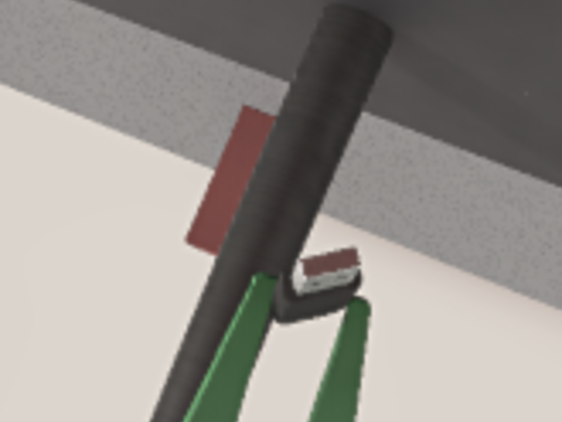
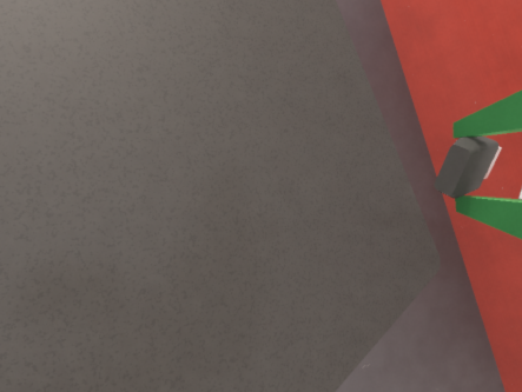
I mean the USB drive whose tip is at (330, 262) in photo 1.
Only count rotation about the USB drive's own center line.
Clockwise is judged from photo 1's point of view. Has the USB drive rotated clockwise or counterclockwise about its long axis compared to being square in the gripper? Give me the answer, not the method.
counterclockwise

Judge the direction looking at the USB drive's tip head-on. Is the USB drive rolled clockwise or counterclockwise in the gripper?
counterclockwise

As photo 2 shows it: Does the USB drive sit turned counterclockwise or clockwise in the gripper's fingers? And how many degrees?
26.4° clockwise

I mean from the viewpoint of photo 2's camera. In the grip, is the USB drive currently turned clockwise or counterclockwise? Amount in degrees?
26.4° clockwise
